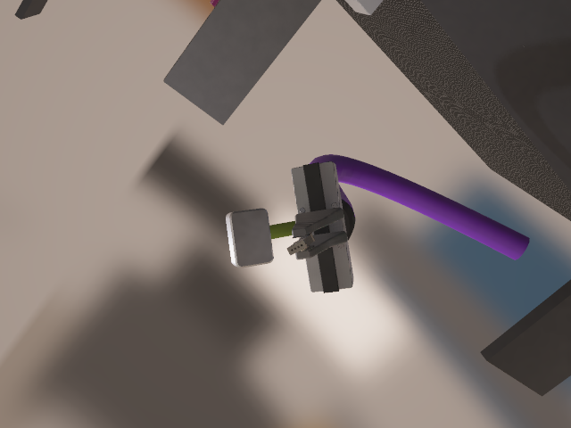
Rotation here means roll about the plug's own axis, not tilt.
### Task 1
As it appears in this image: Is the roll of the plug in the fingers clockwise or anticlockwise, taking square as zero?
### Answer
anticlockwise
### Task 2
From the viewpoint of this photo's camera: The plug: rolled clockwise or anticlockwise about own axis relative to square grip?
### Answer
anticlockwise
